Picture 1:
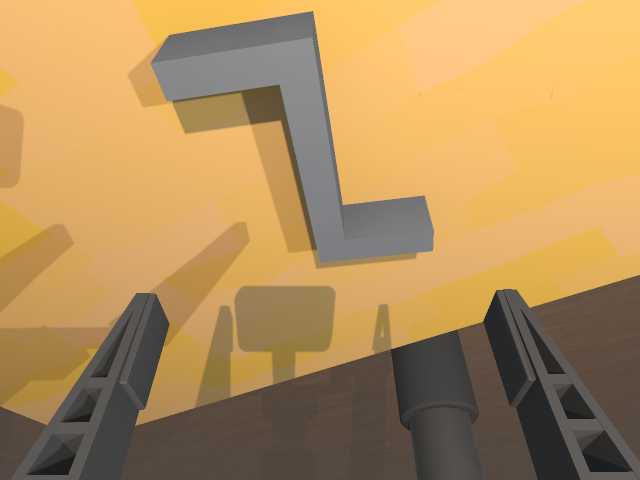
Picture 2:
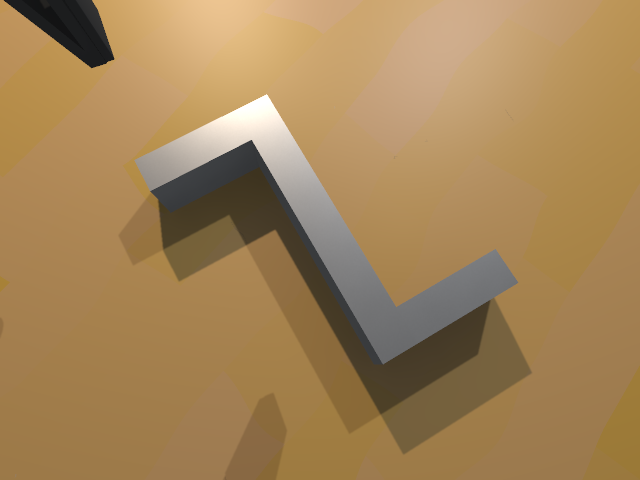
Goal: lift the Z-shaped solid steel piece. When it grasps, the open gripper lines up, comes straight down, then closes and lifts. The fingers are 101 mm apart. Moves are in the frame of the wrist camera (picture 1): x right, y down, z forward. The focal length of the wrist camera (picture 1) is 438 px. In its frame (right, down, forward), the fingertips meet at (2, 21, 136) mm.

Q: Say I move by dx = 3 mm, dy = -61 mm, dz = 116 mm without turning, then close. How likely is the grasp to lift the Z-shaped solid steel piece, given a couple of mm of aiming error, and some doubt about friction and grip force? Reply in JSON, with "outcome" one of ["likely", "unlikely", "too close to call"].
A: {"outcome": "too close to call"}
